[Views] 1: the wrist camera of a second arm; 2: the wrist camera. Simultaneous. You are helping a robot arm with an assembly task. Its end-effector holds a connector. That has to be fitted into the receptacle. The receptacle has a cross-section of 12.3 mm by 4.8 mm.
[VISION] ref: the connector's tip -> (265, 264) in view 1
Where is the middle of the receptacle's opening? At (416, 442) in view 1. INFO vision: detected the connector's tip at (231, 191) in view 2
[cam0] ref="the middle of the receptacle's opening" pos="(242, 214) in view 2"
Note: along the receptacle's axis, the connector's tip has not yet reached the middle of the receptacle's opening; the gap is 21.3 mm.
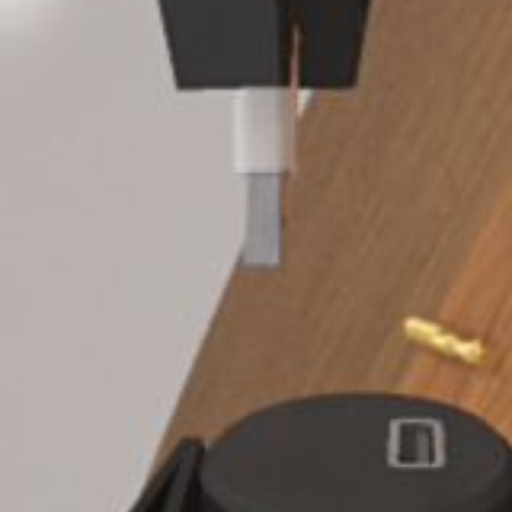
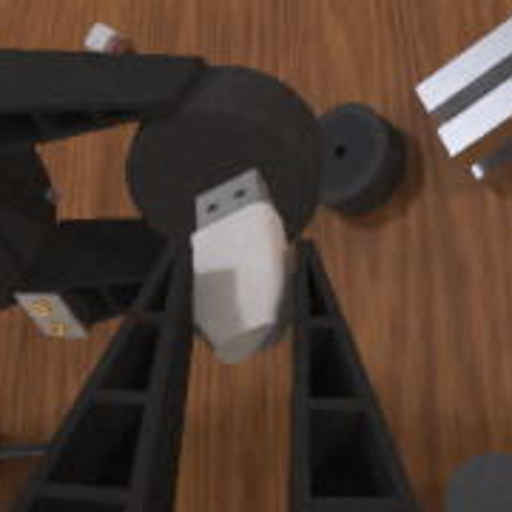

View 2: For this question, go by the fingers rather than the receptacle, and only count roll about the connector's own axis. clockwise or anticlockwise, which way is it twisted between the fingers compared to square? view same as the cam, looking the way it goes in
anticlockwise

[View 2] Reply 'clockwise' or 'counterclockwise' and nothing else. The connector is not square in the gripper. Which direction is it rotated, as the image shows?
counterclockwise

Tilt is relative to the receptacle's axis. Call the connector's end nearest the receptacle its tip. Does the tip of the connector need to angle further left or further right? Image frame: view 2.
Further right

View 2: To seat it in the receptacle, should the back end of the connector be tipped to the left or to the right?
left

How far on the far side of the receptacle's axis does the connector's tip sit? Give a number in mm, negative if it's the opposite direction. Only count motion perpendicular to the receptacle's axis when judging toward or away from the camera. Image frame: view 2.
-23

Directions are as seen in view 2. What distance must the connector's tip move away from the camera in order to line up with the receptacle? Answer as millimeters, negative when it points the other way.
+23

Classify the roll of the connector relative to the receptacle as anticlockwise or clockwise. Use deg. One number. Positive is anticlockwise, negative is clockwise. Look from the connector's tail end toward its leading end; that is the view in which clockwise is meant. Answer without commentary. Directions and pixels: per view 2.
+4

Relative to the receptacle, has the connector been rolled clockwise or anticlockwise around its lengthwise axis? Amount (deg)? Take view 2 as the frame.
Anticlockwise, 4°

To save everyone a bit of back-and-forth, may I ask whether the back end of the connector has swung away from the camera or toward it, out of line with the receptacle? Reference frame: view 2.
Toward

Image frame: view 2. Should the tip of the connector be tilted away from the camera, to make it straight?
No

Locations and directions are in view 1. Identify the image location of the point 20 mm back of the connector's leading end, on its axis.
(267, 116)

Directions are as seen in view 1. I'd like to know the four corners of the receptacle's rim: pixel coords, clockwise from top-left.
(398, 423), (433, 423), (435, 463), (397, 463)

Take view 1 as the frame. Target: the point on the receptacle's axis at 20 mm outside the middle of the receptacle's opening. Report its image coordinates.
(417, 295)

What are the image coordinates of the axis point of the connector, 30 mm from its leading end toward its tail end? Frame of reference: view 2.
(243, 304)

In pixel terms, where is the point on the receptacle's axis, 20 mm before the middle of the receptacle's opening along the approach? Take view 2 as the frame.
(228, 279)

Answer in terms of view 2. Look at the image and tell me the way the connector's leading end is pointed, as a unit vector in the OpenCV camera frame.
[-0.09, -0.53, 0.84]

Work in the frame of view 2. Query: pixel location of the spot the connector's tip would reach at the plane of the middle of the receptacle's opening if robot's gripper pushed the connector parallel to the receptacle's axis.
(246, 124)

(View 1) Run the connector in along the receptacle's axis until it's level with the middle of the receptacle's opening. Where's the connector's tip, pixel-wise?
(272, 410)
